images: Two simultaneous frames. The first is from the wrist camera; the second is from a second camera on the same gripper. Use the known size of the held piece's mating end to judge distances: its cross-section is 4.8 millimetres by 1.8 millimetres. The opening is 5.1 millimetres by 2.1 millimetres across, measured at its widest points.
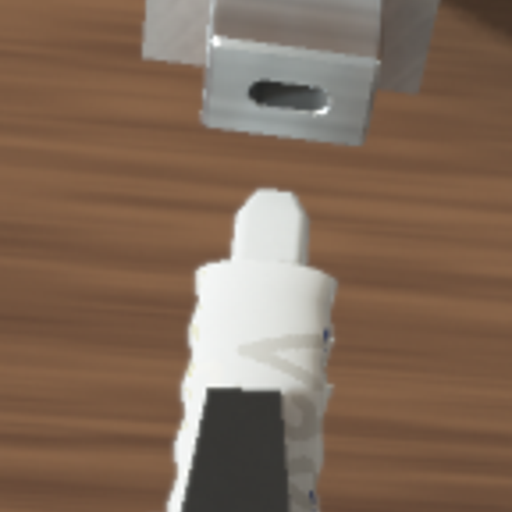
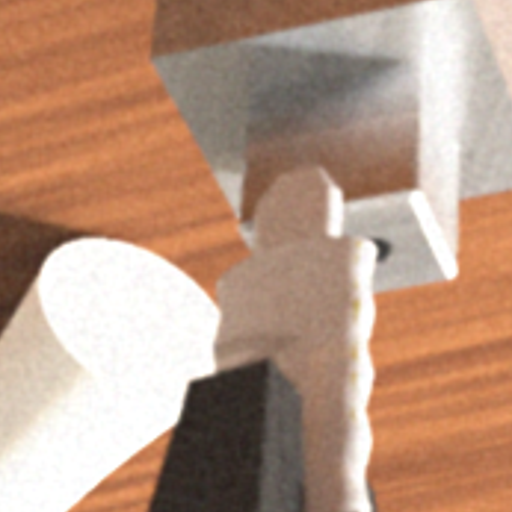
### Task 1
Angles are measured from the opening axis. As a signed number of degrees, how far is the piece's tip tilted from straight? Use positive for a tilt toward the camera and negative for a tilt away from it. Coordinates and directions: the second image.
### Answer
-3.9°
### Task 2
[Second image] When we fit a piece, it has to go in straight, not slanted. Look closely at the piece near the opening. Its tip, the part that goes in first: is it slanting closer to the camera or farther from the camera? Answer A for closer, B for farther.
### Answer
B
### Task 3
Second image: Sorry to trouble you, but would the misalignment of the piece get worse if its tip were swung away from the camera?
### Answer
Yes
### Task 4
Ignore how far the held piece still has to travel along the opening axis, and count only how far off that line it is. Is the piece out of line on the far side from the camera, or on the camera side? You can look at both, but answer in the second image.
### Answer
On the camera side, 7.3 mm.
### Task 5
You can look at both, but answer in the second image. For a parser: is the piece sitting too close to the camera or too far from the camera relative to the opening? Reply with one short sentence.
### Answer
It is too close to the camera.
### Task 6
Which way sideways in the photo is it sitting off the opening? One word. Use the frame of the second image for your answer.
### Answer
left
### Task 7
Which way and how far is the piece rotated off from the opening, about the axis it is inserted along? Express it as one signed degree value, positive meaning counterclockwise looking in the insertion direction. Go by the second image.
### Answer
+6.4°
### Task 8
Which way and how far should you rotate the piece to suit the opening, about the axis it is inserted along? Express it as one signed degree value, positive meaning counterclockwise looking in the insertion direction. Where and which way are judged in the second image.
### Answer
-6.4°
